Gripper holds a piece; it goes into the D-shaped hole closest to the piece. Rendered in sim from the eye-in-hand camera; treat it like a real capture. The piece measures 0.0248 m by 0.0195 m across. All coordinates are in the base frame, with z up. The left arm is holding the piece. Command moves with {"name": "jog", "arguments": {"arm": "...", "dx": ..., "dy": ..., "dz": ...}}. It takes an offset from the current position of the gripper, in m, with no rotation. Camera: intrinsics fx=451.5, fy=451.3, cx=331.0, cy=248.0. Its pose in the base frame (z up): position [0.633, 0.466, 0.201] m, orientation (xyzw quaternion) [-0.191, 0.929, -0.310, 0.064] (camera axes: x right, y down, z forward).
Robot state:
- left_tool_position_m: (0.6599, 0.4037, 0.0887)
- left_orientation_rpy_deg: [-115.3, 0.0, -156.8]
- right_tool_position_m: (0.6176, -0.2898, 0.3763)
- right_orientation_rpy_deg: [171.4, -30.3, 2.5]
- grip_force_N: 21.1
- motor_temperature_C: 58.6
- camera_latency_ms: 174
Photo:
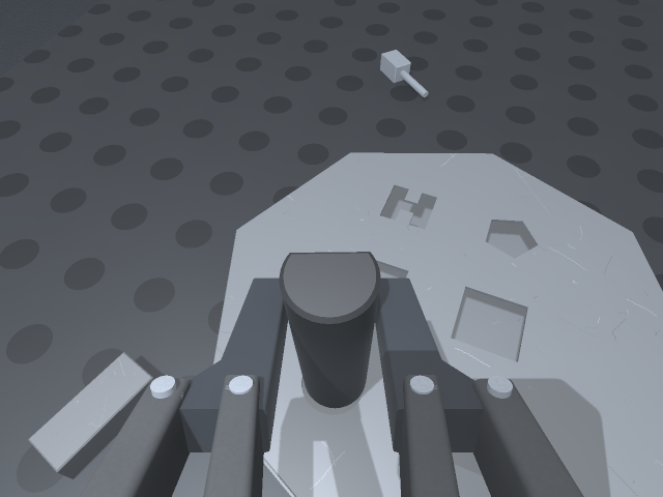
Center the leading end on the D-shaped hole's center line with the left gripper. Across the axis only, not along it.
{"name": "jog", "arguments": {"arm": "left", "dx": 0.0003, "dy": 0.0014, "dz": 0.0000}}
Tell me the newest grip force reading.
21.1 N
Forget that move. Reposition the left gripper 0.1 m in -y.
{"name": "jog", "arguments": {"arm": "left", "dx": 0.0000, "dy": -0.1000, "dz": 0.0000}}
